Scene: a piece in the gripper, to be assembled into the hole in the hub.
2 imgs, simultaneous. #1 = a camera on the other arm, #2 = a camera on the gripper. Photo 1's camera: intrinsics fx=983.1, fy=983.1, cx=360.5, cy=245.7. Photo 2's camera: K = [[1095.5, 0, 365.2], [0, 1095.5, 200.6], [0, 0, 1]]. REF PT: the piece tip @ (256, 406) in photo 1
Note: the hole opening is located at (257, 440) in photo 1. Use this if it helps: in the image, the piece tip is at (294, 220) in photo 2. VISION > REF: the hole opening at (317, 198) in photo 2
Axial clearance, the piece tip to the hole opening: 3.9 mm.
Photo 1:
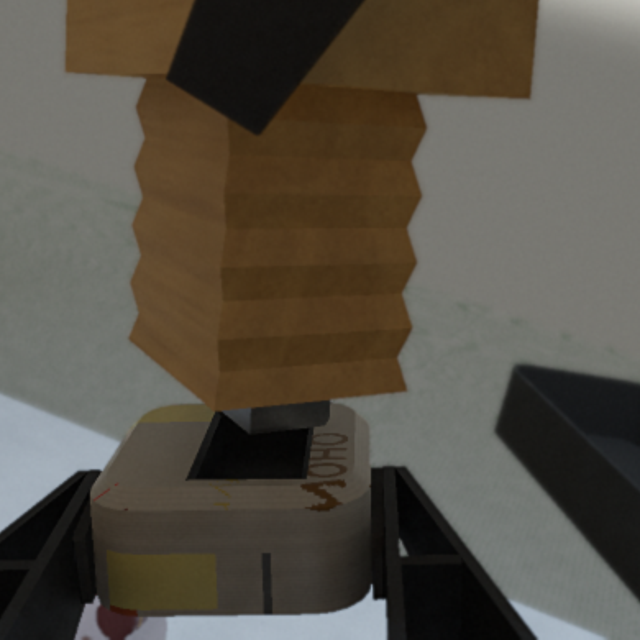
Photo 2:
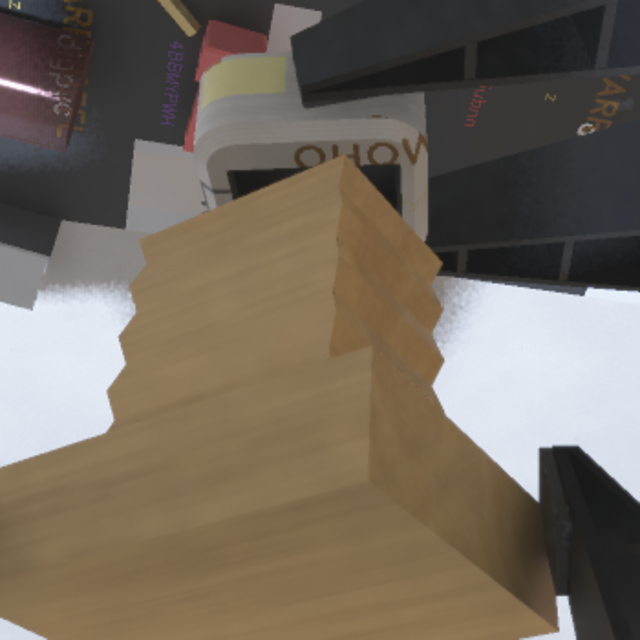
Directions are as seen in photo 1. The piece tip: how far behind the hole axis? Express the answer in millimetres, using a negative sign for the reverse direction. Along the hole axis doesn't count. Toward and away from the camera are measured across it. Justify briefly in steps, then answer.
Photo 1: tip at (256, 406), hole at (257, 440)
Photo 2: tip at (294, 220), hole at (317, 198)
Let g be the gap along the axis, d the offset away from photo 1's camera, and s the offset to the right in photo 1
s ≈ 0.1 mm
In photo 1 it looks 4.9 mm out along the axis: 0.93 g + 0.36 d = 4.9
In photo 2 it looks -3.5 mm across the axis (right is positive): -0.98 d - 0.21 s = -3.5
Solving: g = 3.9 mm, d = 3.6 mm
So: 3.6
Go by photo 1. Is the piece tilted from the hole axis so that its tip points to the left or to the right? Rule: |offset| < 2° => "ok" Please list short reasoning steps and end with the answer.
Tip at (256, 406)
30 mm back along its center line: (267, 200)
If it were straight, that would be at (249, 200)
The difference has a component of 18.2 px to the right
At about 7.18 px/mm, that's 18.2 / 7.18 = 2.5 mm
Its back end leans asin(2.5 / 30) = 5° that way, so its tip points to the left
So: left
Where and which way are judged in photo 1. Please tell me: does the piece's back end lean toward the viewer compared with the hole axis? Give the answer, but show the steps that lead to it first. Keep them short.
If it were straight, the piece would be seen about 71° from end-on
It's seen about 72° from end-on
Its back end leans 72 - 71 = 1° away from the viewer, so its tip points toward the viewer
So: no
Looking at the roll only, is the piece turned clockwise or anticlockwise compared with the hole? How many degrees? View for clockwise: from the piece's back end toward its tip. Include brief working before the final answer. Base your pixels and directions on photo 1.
Across its tip, its midline runs from (220, 410) to (291, 402)
Matched to the hole, that would run from (218, 404) to (295, 408)
So it's rolled about 29° anticlockwise
So: anticlockwise, 29°
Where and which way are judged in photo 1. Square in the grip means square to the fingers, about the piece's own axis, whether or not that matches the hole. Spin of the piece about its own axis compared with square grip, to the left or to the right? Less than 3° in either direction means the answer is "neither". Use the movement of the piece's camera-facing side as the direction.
right
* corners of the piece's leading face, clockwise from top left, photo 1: (194, 388), (262, 382), (325, 425), (249, 434)
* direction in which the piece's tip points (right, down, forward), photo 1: [-0.06, 0.99, 0.14]
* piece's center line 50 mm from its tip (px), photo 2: (266, 521)
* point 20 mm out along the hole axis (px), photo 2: (315, 306)
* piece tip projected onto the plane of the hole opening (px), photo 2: (295, 200)
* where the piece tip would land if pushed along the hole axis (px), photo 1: (257, 431)
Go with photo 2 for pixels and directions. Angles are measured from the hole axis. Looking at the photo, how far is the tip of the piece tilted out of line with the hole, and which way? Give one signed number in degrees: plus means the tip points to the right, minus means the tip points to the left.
3°
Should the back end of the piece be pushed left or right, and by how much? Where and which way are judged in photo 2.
Right, 3°
